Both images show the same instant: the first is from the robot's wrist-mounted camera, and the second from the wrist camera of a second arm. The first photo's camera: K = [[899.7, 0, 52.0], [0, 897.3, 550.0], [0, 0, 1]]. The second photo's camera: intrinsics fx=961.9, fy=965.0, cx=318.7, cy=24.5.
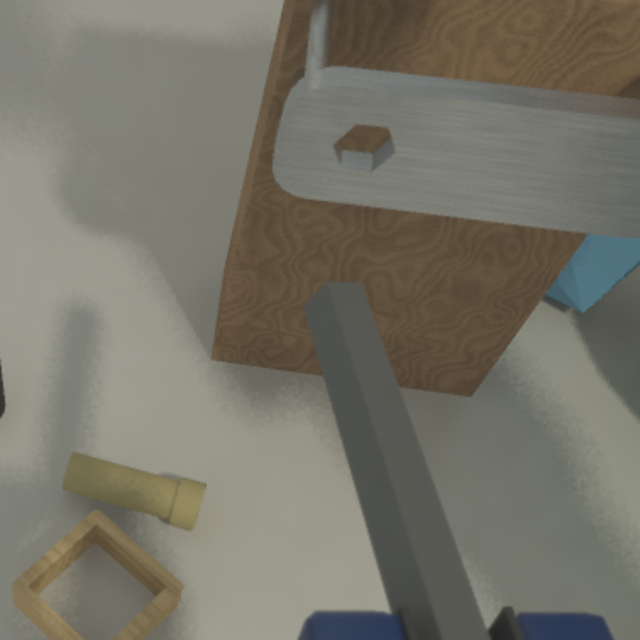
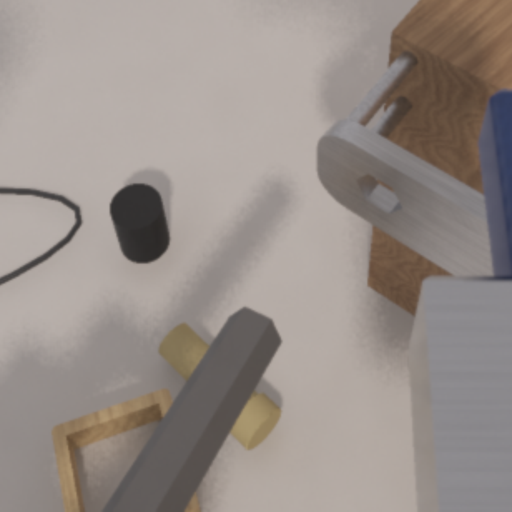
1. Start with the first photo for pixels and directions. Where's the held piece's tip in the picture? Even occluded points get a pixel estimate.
(336, 306)
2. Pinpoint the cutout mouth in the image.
(364, 148)
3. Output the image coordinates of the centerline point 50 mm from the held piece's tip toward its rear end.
(394, 486)
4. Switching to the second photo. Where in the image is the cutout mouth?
(378, 194)
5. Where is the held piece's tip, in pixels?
(255, 328)
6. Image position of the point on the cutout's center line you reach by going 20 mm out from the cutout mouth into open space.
(332, 253)
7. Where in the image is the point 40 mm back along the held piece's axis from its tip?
(161, 481)
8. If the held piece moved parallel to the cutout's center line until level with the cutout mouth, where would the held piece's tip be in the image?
(367, 187)
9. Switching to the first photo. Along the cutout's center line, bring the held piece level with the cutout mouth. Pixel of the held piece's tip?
(348, 146)
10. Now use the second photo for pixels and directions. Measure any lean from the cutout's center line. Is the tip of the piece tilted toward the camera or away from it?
away
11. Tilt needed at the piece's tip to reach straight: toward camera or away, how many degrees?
Toward, 17°
